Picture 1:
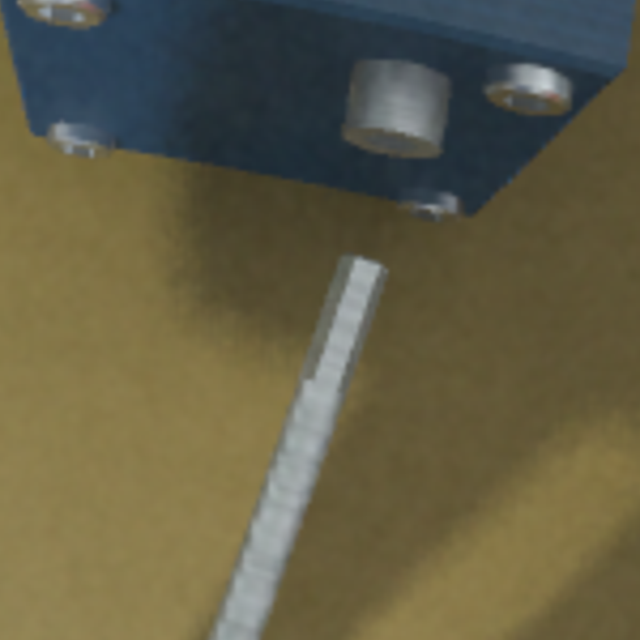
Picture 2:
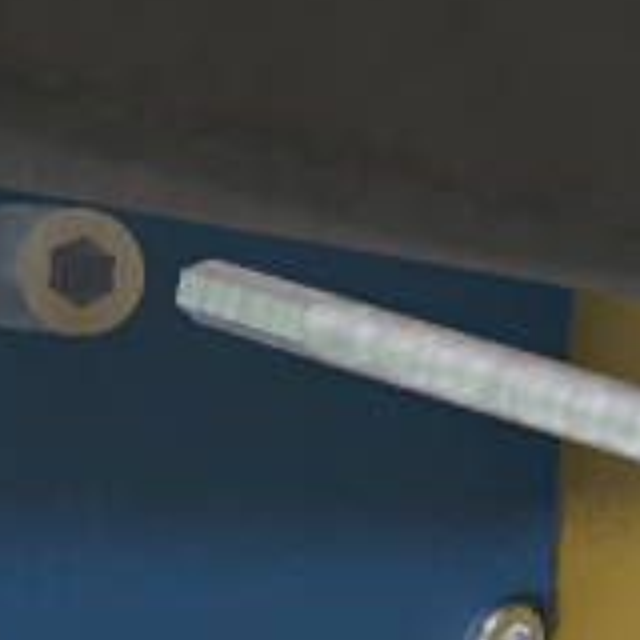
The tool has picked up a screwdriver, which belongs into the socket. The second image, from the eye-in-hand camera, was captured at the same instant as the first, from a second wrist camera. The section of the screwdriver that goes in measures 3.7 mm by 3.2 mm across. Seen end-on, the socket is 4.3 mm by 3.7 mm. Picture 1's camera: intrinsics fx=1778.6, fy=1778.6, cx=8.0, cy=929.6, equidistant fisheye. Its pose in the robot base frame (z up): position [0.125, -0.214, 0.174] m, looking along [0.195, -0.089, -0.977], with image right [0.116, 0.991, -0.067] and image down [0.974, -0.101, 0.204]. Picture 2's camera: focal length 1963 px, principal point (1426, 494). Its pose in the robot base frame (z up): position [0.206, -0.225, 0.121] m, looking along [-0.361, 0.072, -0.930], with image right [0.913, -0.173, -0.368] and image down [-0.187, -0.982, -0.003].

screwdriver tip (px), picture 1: (365, 261)
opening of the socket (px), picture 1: (391, 143)
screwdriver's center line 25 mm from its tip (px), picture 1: (255, 578)
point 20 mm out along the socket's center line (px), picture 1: (348, 403)
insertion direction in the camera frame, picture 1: [0.17, -0.96, -0.21]
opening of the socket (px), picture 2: (82, 271)
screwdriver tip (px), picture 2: (202, 289)
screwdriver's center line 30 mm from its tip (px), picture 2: (614, 415)
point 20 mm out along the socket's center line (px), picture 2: (331, 292)
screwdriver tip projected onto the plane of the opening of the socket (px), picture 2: (92, 280)
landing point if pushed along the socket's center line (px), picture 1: (384, 143)
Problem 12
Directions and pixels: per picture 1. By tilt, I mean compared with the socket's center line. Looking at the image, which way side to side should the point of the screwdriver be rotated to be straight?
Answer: Left
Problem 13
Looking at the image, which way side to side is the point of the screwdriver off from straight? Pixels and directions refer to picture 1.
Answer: Right
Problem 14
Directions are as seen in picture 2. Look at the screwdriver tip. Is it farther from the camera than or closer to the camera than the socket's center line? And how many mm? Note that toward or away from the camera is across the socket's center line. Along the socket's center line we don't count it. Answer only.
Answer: farther, 0.6 mm
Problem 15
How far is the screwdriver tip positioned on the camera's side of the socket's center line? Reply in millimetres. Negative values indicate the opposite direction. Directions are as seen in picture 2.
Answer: -0.6
